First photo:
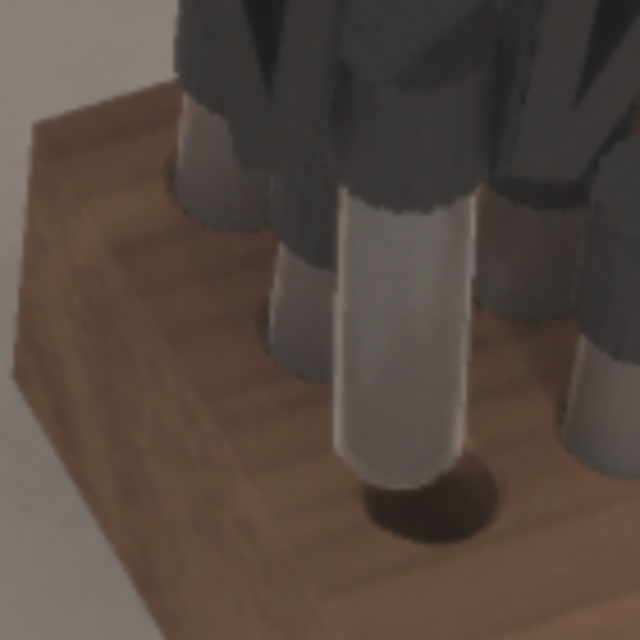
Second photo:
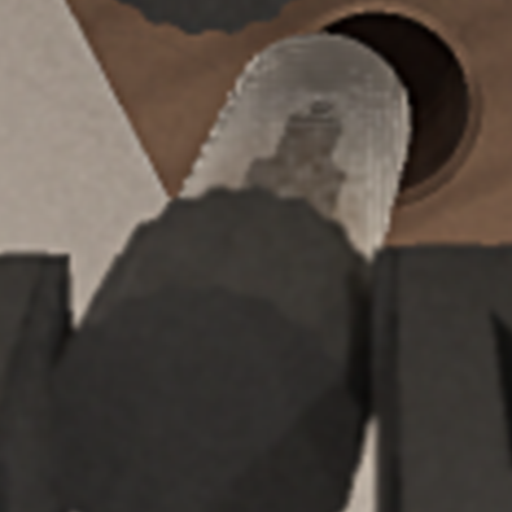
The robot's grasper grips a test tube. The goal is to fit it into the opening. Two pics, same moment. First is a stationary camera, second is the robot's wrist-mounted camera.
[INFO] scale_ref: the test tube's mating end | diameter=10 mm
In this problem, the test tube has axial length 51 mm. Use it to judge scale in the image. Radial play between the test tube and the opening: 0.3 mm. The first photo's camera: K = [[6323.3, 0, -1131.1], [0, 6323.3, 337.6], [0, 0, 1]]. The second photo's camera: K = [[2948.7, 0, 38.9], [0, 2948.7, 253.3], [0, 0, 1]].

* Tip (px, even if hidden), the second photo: (319, 118)
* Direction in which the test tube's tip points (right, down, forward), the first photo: [0.16, 0.61, 0.78]

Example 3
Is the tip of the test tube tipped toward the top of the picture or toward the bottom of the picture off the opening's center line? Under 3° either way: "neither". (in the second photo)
neither
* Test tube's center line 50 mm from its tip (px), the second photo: (204, 428)

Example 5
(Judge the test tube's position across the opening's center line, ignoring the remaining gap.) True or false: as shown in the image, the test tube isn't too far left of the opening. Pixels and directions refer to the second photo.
False

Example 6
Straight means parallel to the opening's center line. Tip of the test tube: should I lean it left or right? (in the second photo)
Left.

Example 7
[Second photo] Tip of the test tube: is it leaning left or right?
Right.
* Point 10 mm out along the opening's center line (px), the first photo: (443, 407)
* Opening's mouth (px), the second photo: (375, 106)
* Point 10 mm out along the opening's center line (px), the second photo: (375, 145)
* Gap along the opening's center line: 4.8 mm
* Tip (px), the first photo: (397, 443)
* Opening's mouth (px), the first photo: (430, 485)
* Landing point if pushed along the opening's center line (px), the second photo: (321, 100)
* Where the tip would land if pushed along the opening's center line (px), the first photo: (391, 480)
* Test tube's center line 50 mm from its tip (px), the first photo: (414, 34)
